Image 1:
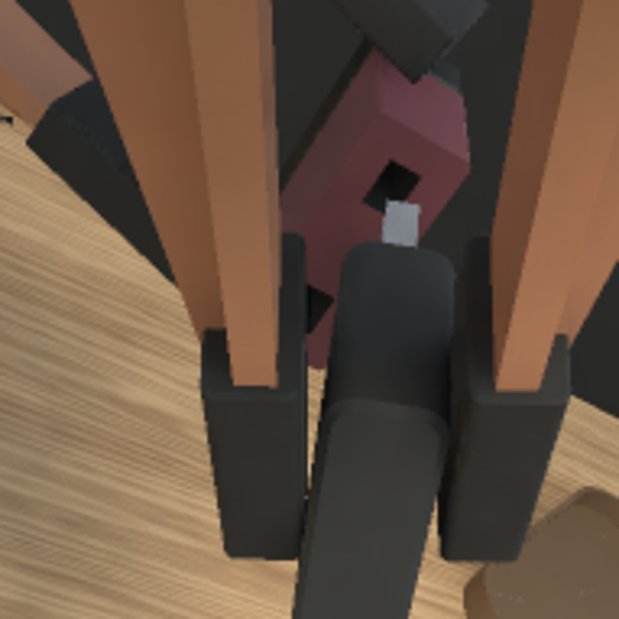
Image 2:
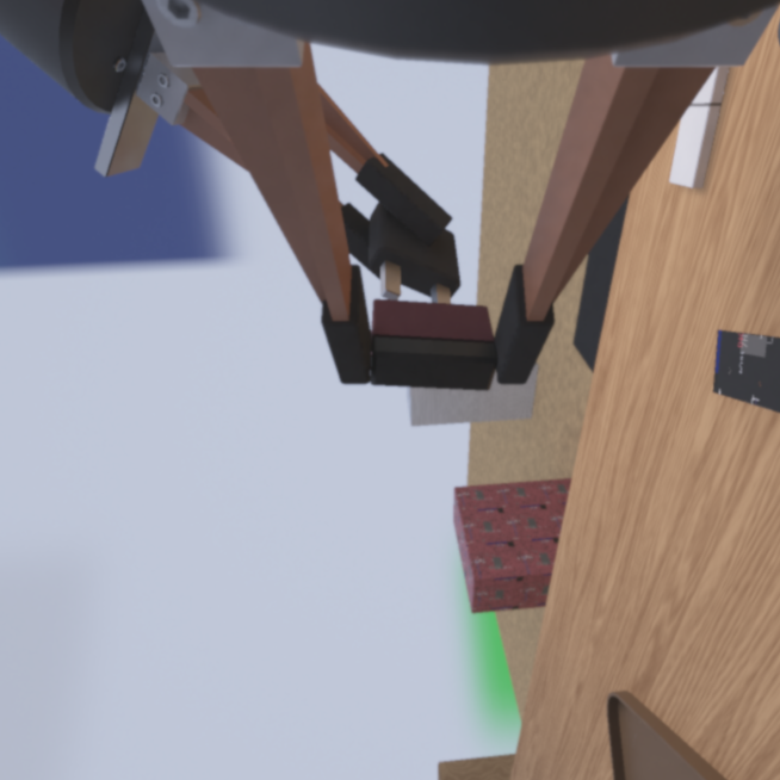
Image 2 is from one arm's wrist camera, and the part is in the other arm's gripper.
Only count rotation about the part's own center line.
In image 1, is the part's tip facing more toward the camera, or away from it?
away
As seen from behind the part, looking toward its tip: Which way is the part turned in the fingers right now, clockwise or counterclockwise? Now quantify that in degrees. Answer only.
clockwise, 7°
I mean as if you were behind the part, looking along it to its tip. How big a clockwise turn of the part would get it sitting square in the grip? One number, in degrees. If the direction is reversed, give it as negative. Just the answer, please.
-7
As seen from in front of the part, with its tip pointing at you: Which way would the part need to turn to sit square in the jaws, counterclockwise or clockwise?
clockwise
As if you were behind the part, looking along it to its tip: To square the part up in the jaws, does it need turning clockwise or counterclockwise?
counterclockwise
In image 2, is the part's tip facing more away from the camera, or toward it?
toward
